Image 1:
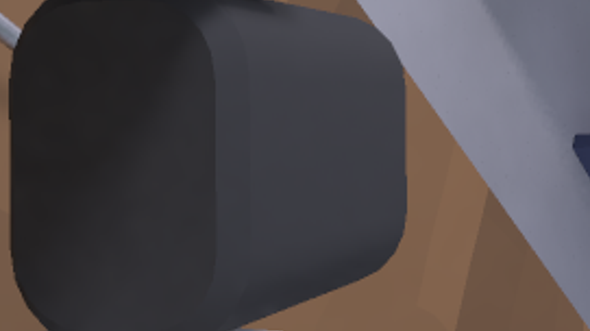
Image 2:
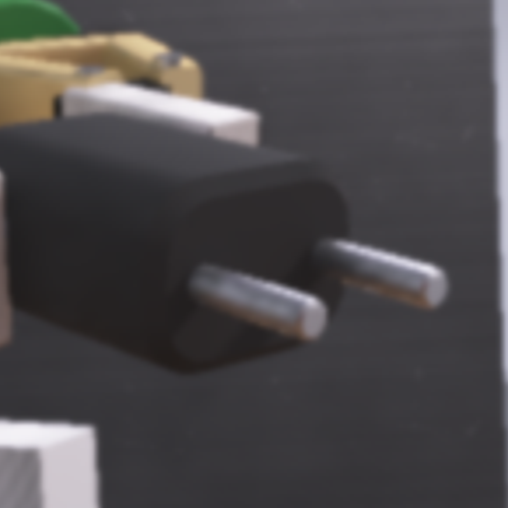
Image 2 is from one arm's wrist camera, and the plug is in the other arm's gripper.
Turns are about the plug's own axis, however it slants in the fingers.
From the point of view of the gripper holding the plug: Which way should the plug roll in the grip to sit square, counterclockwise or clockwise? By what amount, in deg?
3.2° clockwise
